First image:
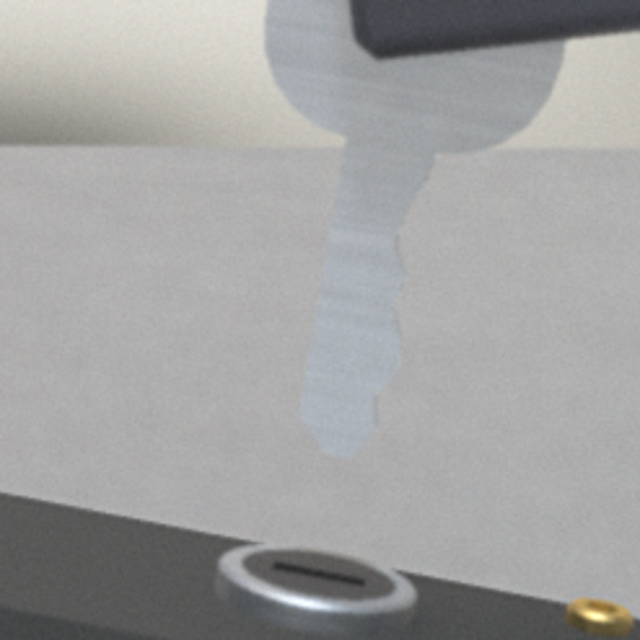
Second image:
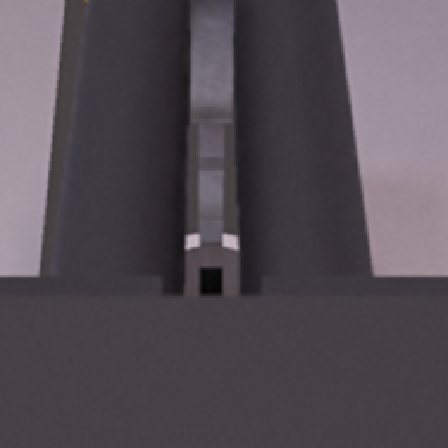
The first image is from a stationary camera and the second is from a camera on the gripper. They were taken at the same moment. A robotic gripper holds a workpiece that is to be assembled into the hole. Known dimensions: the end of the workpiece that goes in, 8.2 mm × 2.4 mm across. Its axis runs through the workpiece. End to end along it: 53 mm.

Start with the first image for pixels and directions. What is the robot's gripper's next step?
It's lined up and straight, so push it straight in.
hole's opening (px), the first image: [318, 574]
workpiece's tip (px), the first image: [339, 453]
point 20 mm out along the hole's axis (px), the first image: [356, 360]
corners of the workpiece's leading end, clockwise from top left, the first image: [327, 447], [354, 452], [352, 458], [324, 453]
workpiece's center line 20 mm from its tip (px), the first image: [379, 232]
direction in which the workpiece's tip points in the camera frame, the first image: [-0.15, 0.94, 0.31]
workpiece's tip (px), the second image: [211, 236]
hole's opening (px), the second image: [211, 301]
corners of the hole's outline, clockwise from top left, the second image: [198, 267], [223, 267], [223, 337], [198, 337]
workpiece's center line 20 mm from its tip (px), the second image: [211, 108]
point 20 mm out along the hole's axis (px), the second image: [211, 185]
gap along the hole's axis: 11.5 mm
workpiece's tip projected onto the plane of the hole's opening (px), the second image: [211, 301]
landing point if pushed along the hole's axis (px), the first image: [318, 574]
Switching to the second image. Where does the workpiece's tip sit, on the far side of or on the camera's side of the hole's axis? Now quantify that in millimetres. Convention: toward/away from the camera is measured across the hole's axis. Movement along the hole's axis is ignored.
0.0 mm
